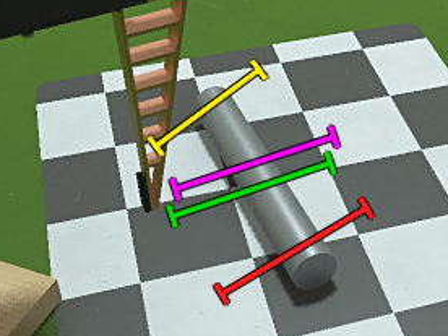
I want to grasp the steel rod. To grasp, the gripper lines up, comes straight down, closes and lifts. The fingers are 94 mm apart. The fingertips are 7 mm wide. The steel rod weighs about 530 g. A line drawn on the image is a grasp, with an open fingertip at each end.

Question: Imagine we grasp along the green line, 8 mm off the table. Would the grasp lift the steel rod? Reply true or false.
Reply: true
